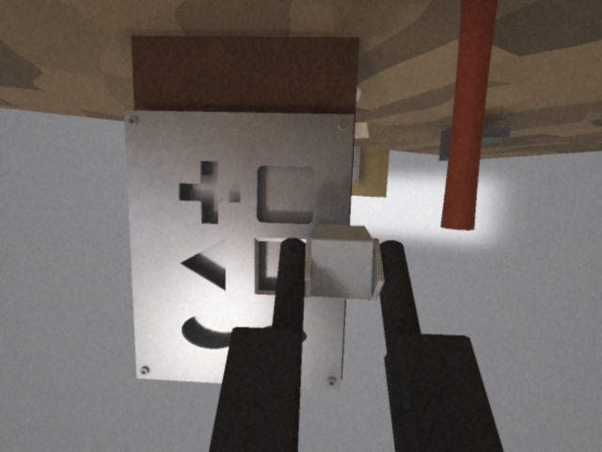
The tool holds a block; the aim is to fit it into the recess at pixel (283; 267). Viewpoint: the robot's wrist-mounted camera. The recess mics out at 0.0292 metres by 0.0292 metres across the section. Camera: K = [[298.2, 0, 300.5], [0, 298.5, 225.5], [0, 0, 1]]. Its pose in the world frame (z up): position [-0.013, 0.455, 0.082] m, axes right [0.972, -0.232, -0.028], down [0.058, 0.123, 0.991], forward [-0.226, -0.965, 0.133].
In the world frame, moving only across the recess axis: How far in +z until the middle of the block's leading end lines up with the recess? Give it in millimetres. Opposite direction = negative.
15

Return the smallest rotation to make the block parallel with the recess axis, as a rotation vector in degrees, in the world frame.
[0, 0, -4]

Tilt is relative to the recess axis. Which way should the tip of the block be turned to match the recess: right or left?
Left

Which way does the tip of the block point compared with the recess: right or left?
Right

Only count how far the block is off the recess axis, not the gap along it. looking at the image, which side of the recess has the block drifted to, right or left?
right

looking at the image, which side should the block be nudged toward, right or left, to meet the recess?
left

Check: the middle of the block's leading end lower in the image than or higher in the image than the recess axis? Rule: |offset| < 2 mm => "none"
higher

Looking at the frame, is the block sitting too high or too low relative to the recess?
Too high
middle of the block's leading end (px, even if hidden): (340, 246)
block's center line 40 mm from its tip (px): (341, 266)
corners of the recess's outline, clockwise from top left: (258, 241), (310, 243), (308, 293), (257, 291)
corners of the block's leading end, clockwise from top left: (320, 225), (363, 226), (361, 268), (319, 266)
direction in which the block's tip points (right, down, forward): [0.13, -0.13, 0.98]
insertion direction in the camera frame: [0.05, -0.13, 0.99]
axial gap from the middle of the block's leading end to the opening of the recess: 7 mm
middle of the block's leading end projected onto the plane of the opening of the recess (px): (339, 244)
